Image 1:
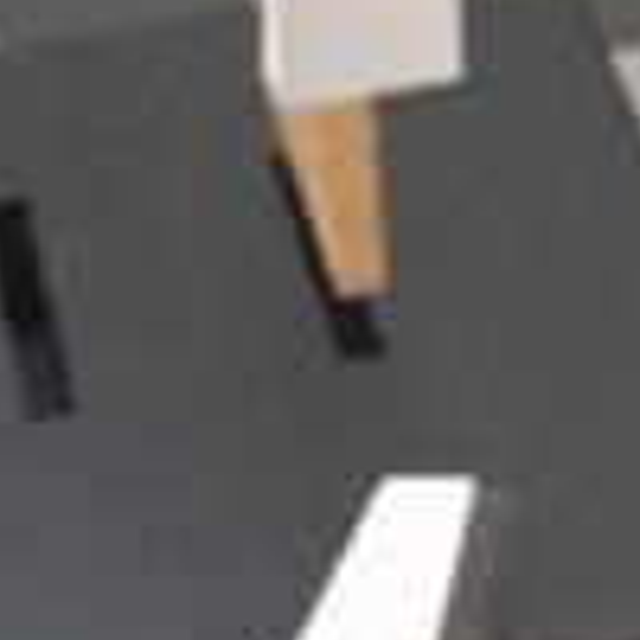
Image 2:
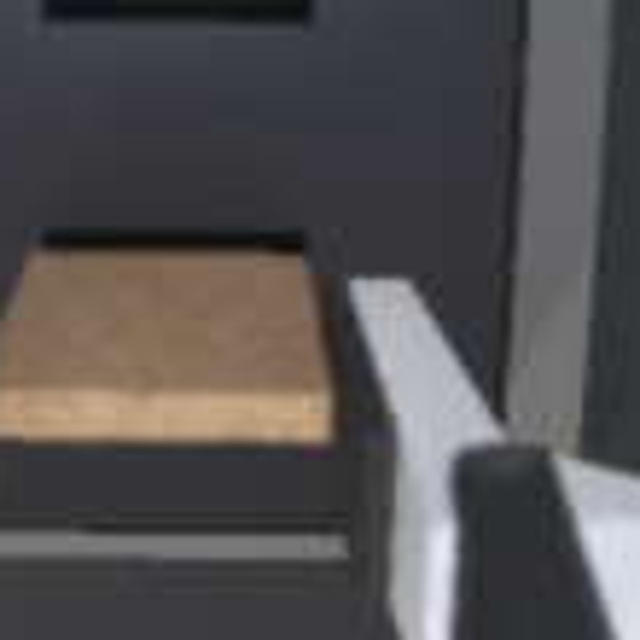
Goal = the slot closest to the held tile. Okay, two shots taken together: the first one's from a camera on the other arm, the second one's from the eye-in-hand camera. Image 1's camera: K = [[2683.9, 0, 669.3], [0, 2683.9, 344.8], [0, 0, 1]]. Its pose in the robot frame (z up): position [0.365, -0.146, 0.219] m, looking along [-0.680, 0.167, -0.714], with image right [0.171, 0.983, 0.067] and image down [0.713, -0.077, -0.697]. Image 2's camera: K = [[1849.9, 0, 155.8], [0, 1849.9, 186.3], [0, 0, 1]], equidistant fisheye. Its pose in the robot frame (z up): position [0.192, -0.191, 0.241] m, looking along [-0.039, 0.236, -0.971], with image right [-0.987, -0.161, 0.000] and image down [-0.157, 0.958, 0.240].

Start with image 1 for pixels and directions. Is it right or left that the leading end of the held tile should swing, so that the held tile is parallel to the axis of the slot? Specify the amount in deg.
left, 2 degrees
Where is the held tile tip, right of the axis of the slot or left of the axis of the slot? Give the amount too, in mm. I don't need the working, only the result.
0 mm
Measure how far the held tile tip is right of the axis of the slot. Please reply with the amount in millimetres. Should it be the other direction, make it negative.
0
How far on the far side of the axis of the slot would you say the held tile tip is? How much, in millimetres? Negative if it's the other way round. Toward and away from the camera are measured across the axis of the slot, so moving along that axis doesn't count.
-1
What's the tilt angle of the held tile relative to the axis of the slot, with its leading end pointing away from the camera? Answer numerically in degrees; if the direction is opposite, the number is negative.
2
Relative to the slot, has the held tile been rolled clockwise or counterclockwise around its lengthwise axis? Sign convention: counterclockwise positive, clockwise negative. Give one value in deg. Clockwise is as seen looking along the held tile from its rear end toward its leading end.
1
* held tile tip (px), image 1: (322, 181)
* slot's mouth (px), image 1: (326, 249)
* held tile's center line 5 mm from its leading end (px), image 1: (318, 142)
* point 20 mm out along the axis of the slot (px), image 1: (321, 88)
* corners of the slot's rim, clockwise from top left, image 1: (269, 153), (314, 145), (388, 353), (340, 362)
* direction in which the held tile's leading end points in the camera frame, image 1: [-0.03, 0.66, 0.75]
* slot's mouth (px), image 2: (175, 250)
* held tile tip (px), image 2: (168, 272)
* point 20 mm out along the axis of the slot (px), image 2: (176, 304)
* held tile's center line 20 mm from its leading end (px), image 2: (162, 320)
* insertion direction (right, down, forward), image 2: [0.00, -0.24, 0.97]
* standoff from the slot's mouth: 10 mm
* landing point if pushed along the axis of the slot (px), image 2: (167, 247)
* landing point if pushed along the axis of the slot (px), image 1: (324, 256)
